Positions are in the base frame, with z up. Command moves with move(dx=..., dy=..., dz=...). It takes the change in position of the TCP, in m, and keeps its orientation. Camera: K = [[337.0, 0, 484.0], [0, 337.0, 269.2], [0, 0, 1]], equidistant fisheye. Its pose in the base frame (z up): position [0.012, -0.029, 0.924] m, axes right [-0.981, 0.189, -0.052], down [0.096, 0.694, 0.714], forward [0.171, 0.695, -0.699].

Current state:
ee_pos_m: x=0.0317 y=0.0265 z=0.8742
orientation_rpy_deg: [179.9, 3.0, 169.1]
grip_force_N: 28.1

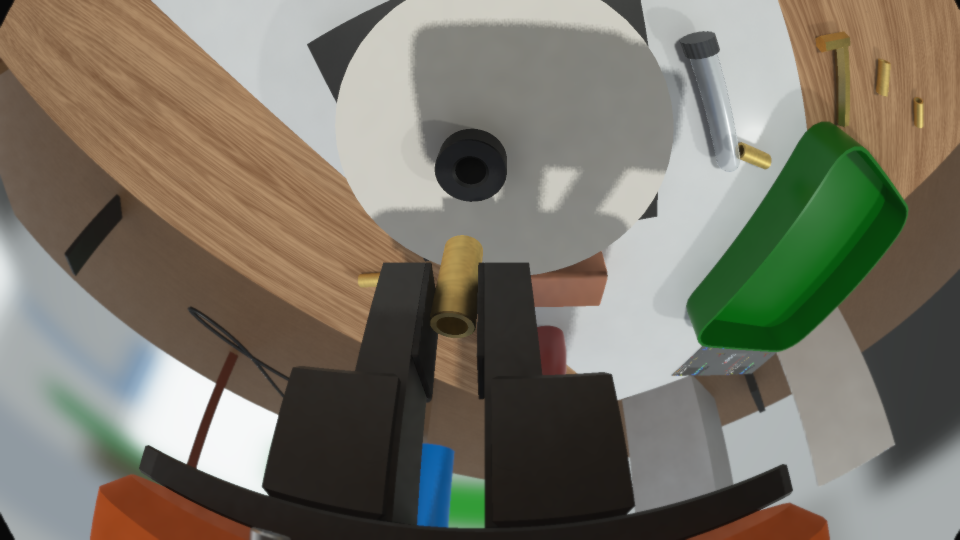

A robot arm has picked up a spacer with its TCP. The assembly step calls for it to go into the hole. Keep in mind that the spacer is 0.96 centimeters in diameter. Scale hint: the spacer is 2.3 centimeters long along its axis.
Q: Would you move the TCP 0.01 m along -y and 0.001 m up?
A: move(dx=0.0000, dy=-0.0100, dz=0.0010)
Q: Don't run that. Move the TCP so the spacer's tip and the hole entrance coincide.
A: move(dx=0.0020, dy=0.0004, dz=-0.0404)
